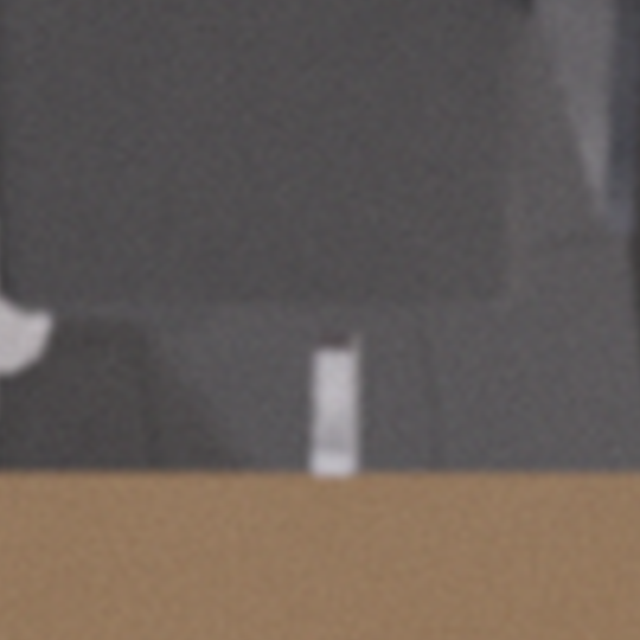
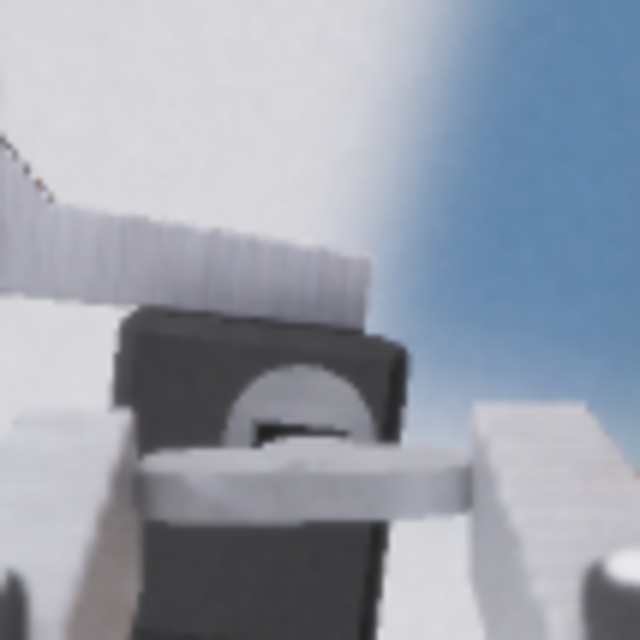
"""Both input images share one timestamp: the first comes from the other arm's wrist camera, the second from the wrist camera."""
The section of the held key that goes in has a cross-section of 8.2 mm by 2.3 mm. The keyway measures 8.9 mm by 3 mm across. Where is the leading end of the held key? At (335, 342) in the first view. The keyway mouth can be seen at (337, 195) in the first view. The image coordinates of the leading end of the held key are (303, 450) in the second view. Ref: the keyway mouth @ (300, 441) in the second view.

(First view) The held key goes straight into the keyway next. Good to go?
Not yet. Roll the held key 7.5° clockwise, as seen from its rear end. Then push it straight in.
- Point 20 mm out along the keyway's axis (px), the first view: (334, 457)
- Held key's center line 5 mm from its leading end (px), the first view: (334, 407)
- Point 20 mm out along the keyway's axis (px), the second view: (300, 457)
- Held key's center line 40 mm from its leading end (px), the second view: (304, 492)
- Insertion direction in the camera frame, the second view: [-0.02, -0.10, 0.99]
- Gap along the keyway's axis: 11.2 mm
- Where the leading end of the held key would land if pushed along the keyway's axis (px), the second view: (303, 441)
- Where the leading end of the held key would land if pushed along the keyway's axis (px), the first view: (337, 193)

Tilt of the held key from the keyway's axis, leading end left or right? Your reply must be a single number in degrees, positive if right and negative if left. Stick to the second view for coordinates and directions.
0.0
